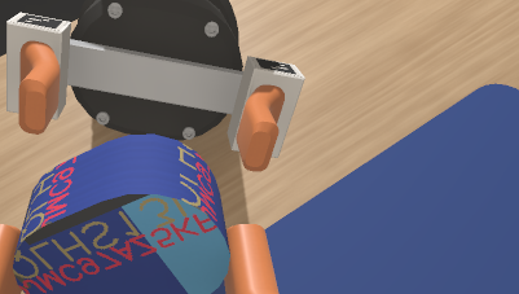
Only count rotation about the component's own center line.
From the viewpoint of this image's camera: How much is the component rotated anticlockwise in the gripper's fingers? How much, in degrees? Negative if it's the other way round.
27
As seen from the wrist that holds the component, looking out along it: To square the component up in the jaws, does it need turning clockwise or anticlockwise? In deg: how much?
clockwise, 27°
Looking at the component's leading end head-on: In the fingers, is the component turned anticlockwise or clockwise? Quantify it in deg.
clockwise, 27°
